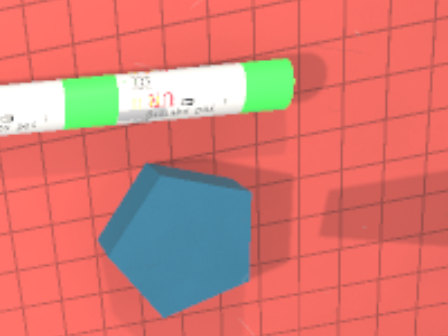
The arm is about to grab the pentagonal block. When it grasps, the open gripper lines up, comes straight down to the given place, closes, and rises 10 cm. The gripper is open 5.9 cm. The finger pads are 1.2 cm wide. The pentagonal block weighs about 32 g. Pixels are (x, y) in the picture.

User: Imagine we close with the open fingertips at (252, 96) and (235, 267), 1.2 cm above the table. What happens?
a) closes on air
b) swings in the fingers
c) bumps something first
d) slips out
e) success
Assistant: c
